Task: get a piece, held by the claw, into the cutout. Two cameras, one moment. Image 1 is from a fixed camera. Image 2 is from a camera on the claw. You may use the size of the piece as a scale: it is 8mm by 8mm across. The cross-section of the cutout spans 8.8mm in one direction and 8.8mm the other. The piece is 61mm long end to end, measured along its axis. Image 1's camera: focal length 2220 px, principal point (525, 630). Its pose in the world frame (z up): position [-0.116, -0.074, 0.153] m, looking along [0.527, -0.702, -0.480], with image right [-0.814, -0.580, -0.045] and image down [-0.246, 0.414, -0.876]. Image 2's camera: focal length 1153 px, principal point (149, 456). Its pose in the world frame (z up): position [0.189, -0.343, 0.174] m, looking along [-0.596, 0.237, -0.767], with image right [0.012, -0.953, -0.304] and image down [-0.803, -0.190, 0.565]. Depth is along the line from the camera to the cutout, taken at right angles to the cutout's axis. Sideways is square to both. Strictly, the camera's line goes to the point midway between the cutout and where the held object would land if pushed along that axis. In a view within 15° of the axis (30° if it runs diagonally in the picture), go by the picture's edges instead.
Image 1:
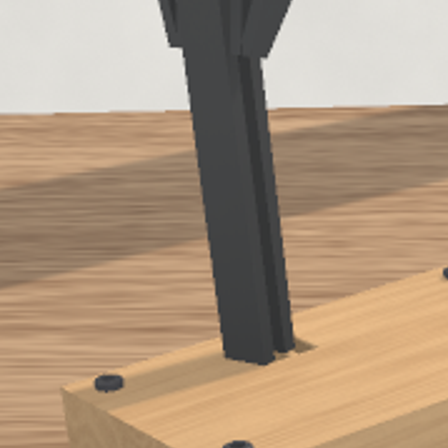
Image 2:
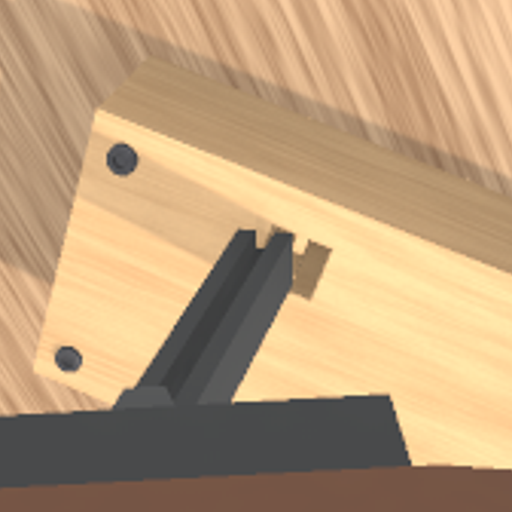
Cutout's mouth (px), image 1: (278, 347)
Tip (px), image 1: (259, 352)
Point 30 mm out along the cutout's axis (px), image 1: (259, 163)
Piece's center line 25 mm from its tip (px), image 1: (240, 201)
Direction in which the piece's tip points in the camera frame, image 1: [0.06, 0.86, 0.50]
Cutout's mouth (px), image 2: (291, 264)
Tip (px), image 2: (265, 257)
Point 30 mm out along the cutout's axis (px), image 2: (240, 371)
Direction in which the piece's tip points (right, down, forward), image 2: [0.33, -0.56, 0.76]
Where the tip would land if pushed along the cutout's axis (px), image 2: (266, 256)
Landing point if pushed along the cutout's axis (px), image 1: (260, 354)

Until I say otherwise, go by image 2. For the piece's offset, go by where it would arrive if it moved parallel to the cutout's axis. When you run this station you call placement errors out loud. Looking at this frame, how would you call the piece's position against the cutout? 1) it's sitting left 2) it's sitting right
1

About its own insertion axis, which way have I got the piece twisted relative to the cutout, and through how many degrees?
Counterclockwise, through 19 degrees.

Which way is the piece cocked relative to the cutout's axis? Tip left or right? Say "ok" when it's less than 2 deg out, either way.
ok

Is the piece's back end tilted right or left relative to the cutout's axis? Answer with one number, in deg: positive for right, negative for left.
-1

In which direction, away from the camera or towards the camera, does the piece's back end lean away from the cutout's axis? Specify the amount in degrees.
1 deg away

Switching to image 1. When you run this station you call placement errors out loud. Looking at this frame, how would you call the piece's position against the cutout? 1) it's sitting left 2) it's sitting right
1

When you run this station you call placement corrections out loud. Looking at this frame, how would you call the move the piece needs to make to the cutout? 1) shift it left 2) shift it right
2
